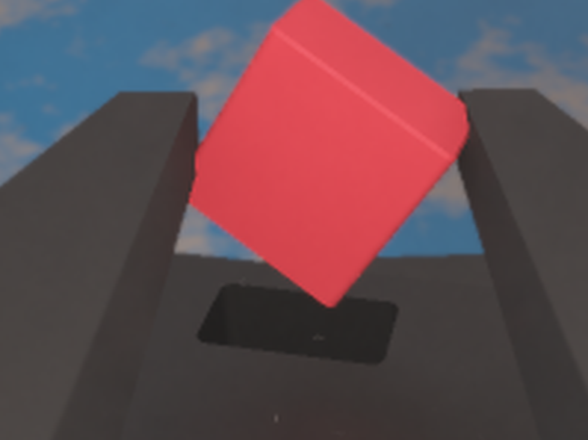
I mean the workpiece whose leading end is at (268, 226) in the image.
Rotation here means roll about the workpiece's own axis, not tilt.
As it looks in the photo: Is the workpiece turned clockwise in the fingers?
yes
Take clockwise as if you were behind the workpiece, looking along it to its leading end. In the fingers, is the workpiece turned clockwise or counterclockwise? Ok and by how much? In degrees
25° clockwise
